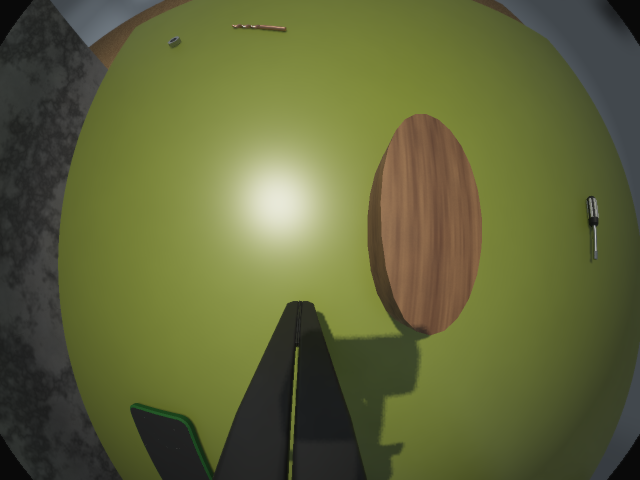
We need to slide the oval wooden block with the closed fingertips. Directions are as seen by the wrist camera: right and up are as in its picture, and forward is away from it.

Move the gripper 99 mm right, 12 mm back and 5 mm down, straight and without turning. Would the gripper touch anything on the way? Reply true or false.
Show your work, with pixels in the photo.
Path of the gripper's tip: [300, 303] to [475, 307]
Height above the table: 24 mm to 36 mm
After 45 mm, a finger hits the oval wooden block at [398, 308].
Answer: true
